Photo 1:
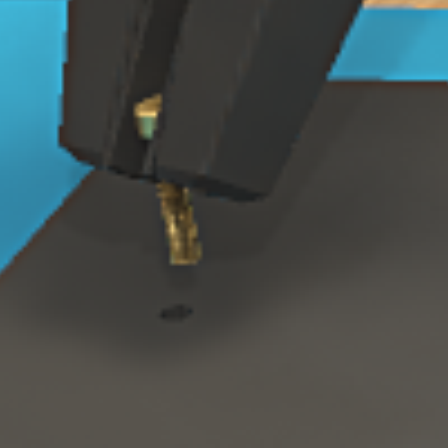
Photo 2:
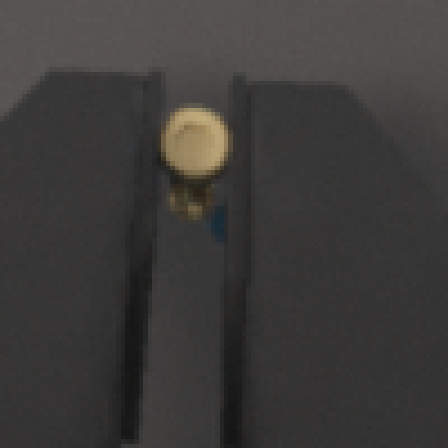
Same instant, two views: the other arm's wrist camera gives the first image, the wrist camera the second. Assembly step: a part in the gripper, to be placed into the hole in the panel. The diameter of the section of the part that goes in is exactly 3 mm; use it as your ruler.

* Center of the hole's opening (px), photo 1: (176, 312)
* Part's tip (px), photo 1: (186, 258)
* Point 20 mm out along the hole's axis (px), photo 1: (154, 135)
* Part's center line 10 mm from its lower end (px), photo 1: (169, 169)
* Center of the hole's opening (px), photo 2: (232, 222)
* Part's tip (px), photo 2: (191, 199)
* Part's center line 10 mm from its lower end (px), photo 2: (193, 167)
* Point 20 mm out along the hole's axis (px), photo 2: (226, 171)
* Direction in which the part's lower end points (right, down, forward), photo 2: [0.06, 0.30, 0.95]
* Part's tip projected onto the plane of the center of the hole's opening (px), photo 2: (195, 216)
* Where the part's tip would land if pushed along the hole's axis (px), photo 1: (194, 320)
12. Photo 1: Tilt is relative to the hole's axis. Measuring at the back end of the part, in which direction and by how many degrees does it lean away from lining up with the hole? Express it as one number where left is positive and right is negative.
+3°
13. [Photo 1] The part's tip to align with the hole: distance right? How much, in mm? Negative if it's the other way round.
-1.7
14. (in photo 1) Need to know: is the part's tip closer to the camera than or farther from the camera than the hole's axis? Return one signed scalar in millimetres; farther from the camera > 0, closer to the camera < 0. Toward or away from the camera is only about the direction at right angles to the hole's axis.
-2.1
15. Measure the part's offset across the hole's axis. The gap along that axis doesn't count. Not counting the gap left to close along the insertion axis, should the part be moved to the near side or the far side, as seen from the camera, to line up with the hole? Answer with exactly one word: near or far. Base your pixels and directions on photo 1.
far
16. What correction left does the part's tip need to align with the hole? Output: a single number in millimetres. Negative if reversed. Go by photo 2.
-2.7
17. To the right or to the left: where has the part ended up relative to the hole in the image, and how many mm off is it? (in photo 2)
To the left, 2.7 mm
